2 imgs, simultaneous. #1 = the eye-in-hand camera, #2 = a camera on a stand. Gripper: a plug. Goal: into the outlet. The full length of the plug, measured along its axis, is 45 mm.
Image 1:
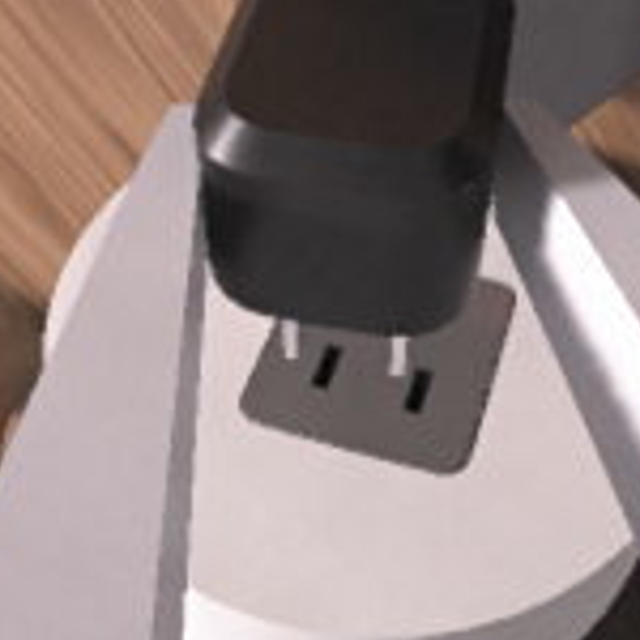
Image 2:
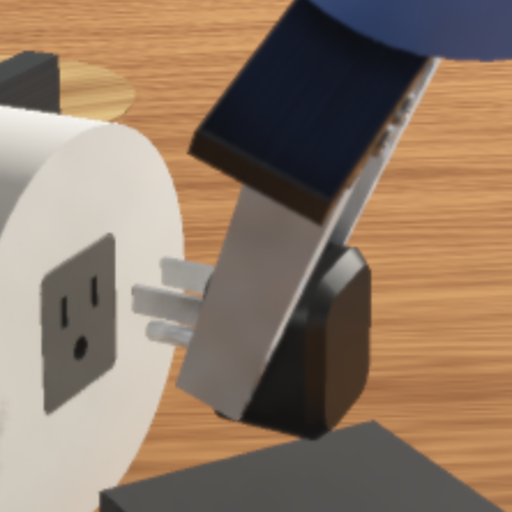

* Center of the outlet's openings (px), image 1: [383, 349]
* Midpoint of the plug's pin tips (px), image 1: [357, 314]
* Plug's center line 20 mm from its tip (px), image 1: [360, 206]
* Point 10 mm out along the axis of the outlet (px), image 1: [386, 305]
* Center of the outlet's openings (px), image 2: [80, 324]
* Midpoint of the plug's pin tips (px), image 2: [148, 305]
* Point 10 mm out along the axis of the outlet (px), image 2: [119, 332]
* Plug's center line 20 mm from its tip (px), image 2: [234, 323]
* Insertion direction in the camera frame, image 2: [-0.83, -0.23, 0.51]
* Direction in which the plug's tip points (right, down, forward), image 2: [-0.84, -0.23, 0.50]
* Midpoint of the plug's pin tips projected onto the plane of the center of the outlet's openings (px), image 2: [84, 291]
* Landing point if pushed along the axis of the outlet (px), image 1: [354, 385]

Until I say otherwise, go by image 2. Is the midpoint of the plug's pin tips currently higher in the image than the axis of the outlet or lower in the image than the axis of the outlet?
Higher

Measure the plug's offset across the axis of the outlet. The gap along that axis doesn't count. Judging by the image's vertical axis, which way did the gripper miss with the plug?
Up

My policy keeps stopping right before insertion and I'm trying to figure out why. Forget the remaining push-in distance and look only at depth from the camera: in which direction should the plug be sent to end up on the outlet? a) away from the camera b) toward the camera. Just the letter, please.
a

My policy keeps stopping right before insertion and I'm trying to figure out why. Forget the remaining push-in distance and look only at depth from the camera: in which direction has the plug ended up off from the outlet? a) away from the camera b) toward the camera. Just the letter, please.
b

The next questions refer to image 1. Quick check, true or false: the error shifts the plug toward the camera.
True

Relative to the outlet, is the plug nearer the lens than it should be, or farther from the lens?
Nearer
